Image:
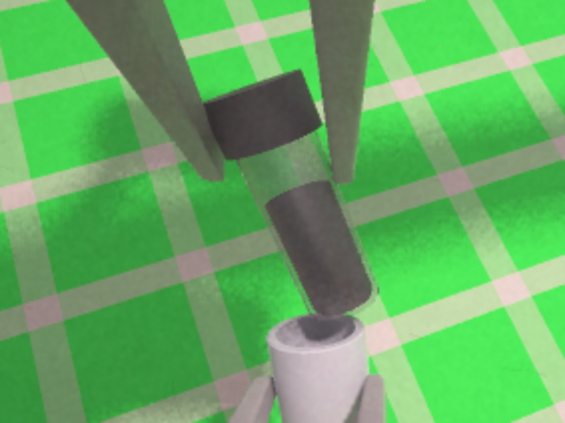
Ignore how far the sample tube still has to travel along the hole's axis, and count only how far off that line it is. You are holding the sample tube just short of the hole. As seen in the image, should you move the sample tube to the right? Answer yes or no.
No
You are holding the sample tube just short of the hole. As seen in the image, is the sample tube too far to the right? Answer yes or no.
Yes
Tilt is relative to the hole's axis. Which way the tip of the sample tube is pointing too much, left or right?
It points too much to the right.
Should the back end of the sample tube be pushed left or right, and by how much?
Right, 16.0°
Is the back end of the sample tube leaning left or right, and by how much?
Left, 16.0°
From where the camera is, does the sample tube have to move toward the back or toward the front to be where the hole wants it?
front
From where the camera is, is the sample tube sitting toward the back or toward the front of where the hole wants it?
back
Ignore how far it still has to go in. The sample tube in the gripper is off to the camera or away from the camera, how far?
Away from the camera, 4 mm.
